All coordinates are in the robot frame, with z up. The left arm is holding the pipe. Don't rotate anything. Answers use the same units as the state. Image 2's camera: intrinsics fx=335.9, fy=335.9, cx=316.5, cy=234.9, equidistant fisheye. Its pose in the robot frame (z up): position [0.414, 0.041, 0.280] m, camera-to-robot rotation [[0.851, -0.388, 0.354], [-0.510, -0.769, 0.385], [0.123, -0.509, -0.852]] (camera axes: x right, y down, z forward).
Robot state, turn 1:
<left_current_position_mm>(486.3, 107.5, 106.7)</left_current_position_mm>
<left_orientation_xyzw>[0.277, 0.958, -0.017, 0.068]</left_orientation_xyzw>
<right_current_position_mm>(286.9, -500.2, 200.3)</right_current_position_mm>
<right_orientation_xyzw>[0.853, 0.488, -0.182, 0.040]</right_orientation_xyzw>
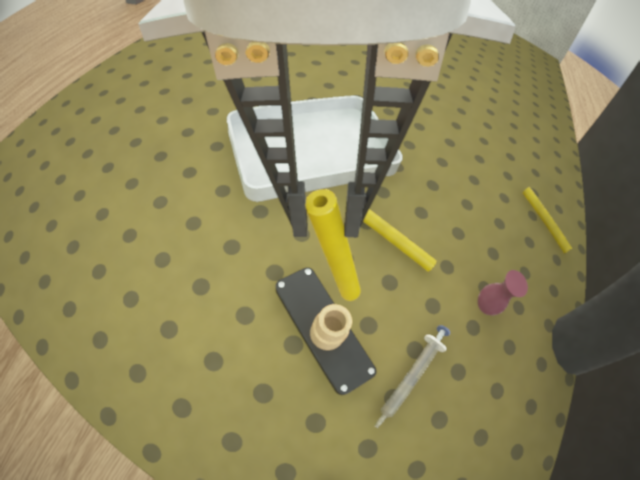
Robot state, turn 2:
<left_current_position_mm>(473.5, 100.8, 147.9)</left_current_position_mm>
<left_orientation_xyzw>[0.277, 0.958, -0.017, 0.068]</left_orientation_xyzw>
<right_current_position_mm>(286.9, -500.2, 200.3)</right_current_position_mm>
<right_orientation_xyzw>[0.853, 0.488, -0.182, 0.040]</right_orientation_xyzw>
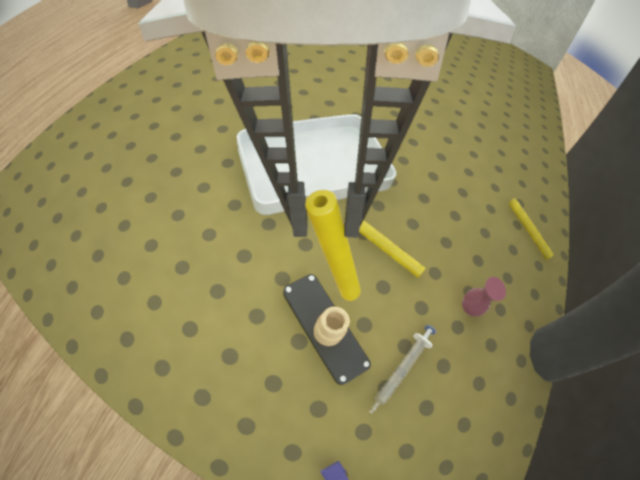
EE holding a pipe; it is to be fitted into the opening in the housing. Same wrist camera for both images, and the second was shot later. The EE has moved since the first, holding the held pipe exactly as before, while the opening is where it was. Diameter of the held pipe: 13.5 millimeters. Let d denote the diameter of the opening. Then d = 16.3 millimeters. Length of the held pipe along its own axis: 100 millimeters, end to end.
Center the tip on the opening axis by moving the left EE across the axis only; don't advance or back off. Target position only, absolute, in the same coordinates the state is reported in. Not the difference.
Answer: (472.8, 98.6, 147.9)
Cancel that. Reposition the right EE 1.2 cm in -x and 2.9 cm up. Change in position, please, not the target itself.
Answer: (-12.0, 0.0, 29.0)
